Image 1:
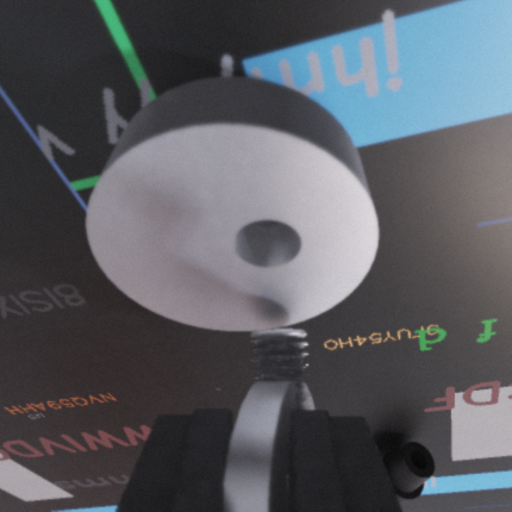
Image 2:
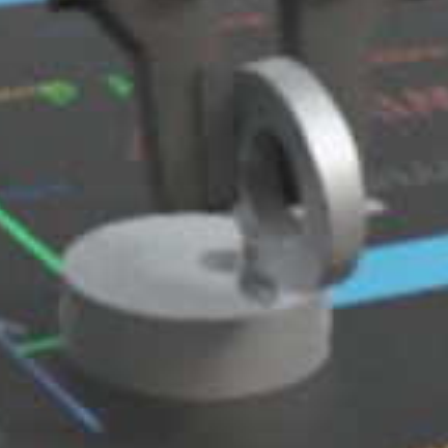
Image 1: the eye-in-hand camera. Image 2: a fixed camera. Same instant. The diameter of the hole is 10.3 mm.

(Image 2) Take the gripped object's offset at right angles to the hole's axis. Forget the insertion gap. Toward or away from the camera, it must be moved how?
Away from the camera

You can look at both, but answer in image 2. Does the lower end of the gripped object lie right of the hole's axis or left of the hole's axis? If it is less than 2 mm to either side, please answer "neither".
Right

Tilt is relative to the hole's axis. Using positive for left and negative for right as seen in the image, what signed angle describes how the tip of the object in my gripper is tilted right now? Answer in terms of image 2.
7°

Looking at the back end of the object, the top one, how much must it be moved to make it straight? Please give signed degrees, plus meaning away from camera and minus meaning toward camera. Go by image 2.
+27°

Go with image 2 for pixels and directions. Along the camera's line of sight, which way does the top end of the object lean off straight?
Toward the camera
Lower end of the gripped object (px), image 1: (278, 332)
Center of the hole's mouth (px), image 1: (267, 244)
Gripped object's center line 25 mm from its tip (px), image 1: (283, 506)
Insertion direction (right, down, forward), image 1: [0.00, -0.64, 0.77]
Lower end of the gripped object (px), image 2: (262, 282)
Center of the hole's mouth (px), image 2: (226, 260)
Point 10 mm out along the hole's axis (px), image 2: (228, 203)
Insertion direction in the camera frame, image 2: [-0.02, 0.94, 0.33]
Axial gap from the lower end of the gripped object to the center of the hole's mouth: 3.5 mm
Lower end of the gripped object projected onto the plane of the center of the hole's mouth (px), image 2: (262, 303)
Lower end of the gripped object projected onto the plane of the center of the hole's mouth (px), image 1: (278, 315)

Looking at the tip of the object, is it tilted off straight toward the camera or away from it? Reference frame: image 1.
Toward

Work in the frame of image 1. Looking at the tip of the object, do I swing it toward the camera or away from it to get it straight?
Away
